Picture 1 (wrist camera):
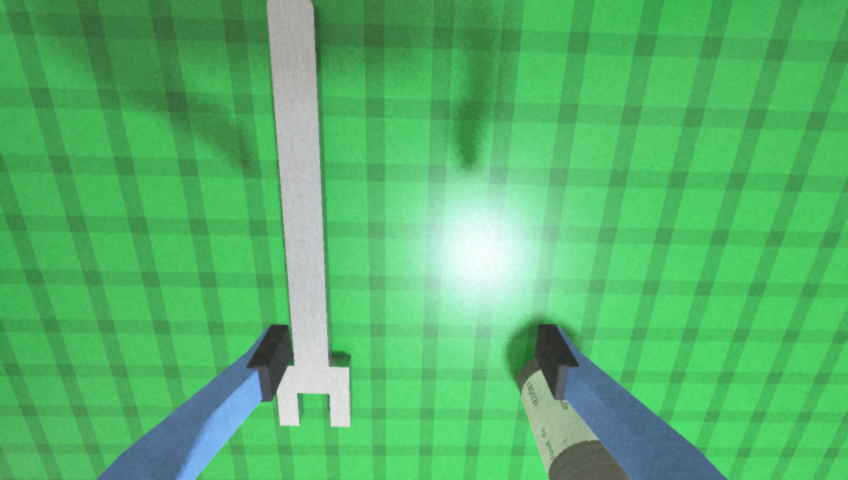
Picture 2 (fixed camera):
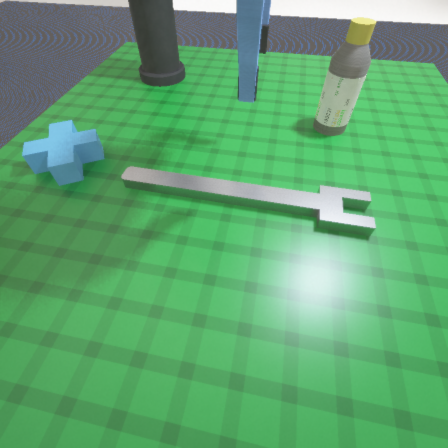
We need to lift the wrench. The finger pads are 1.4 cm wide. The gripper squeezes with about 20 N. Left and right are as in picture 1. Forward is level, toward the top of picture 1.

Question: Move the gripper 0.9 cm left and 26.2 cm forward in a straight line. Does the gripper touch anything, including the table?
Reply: No
